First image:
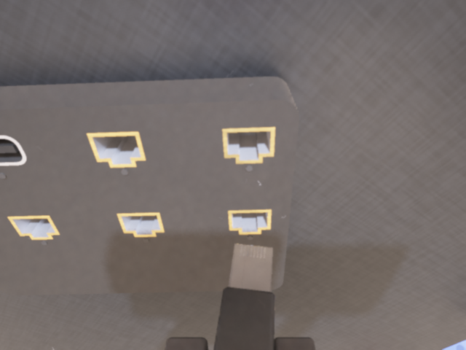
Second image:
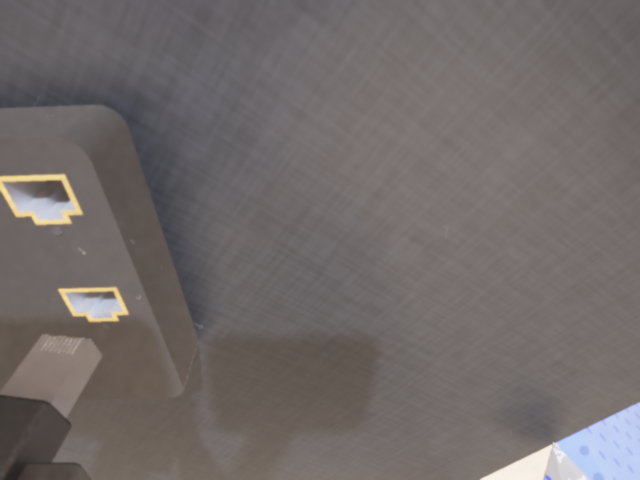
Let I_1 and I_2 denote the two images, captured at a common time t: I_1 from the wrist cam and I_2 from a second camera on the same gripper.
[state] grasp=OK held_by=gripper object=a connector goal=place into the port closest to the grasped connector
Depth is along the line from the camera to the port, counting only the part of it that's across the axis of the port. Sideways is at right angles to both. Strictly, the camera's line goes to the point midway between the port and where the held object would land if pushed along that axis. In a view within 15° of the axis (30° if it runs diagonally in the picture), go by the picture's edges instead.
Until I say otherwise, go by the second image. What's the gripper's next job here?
Tilt the connector's tail end 10.0° closer to the camera, pivoting on its leading end. Twist it 2.1° counterclockwise, as seen from its tail end. Move the connector 1 mm left. Then push it straight in.
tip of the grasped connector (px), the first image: [253, 251]
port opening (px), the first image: [249, 220]
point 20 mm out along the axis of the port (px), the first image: [252, 269]
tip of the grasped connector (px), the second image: [73, 344]
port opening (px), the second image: [94, 302]
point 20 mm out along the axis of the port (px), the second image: [51, 370]
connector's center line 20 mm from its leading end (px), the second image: [14, 434]
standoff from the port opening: 13 mm
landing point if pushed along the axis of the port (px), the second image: [98, 304]
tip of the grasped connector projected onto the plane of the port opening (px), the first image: [251, 222]
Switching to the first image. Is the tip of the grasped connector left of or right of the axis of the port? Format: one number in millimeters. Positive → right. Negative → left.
+1
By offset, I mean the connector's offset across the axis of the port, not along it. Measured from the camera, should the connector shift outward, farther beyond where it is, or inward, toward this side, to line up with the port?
Inward
